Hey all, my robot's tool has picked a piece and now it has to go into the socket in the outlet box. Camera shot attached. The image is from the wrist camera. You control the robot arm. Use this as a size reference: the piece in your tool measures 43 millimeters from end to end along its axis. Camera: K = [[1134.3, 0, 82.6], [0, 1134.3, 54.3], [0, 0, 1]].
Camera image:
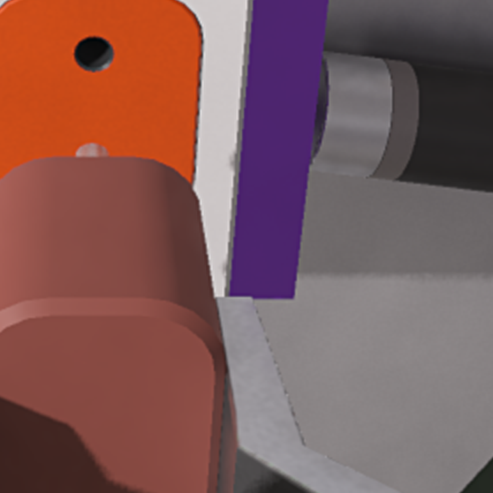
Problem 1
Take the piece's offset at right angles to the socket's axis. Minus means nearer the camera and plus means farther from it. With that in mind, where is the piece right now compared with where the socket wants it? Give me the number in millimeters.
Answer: +5.5 mm

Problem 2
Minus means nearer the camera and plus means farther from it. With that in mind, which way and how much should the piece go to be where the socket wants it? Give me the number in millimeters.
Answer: -5.5 mm
